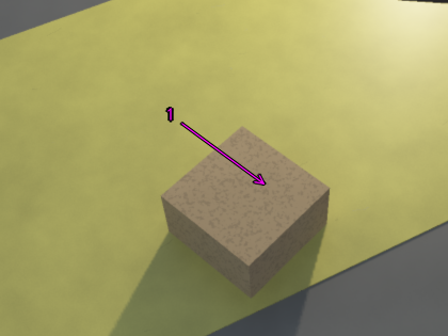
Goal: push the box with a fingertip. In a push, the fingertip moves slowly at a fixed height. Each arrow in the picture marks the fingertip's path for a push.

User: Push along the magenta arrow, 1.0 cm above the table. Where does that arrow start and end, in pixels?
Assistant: From [182, 123] to [263, 183]

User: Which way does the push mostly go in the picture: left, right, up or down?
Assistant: right

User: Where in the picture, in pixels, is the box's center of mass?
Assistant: [246, 210]

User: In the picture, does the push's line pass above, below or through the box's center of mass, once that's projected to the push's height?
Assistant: Above it

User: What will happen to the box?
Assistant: It slides, and turns clockwise by about 35° (seen from above).
